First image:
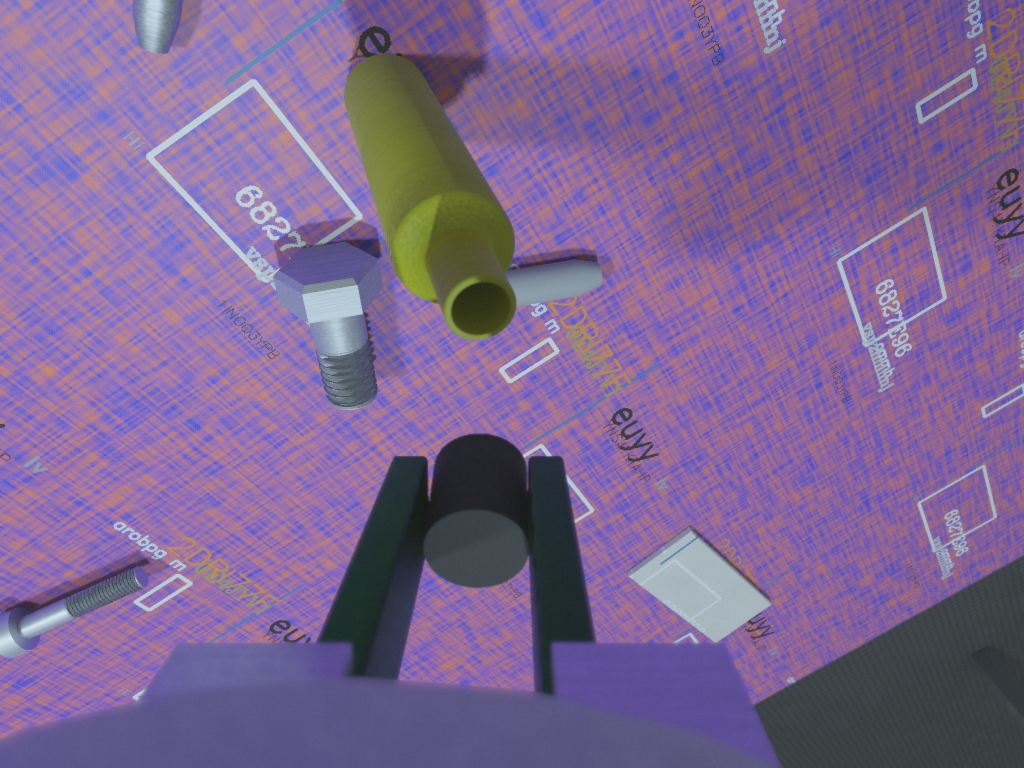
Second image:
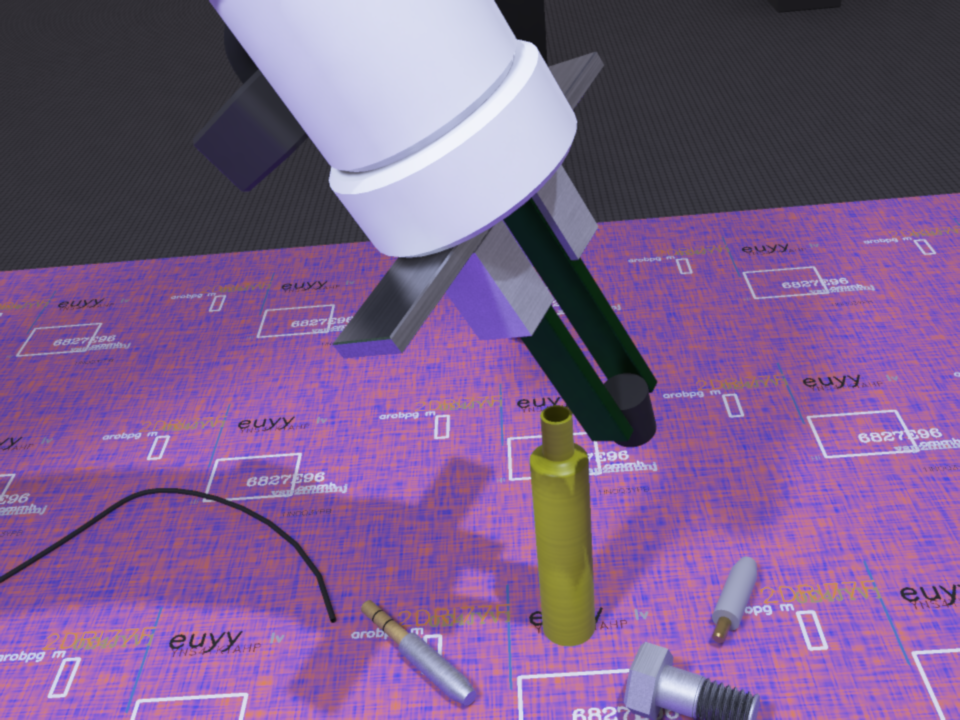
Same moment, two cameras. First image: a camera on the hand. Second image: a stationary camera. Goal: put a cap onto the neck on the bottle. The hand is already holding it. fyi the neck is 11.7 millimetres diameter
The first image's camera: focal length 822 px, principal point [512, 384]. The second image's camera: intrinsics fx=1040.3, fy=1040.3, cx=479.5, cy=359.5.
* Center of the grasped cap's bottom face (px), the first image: [480, 470]
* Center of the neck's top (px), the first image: [480, 309]
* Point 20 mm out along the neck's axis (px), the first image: [513, 381]
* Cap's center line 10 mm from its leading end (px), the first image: [478, 508]
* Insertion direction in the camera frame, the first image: [-0.25, -0.57, 0.78]
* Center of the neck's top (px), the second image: [556, 414]
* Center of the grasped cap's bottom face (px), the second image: [633, 429]
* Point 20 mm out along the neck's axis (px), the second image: [553, 368]
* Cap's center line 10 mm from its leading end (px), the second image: [628, 410]
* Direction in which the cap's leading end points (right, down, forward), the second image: [0.27, 0.69, 0.68]
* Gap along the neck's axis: 3.2 mm
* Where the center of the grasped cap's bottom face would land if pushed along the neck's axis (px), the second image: [633, 437]
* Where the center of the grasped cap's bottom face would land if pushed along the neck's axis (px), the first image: [476, 458]

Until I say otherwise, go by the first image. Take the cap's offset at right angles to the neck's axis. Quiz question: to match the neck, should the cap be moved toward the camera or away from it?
Toward it

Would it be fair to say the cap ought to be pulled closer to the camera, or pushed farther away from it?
pulled

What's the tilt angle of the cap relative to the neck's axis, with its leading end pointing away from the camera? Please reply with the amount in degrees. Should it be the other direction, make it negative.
8

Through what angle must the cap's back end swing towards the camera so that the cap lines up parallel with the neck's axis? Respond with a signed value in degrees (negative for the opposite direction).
-8

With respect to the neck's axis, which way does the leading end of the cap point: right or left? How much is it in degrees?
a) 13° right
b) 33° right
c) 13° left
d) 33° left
a

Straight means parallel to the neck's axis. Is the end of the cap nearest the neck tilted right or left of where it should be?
right

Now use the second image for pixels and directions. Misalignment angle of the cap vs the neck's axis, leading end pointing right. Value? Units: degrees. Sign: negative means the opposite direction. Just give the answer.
10

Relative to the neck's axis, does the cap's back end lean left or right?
Left

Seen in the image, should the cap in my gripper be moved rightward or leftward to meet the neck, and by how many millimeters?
Leftward, 26.8 mm
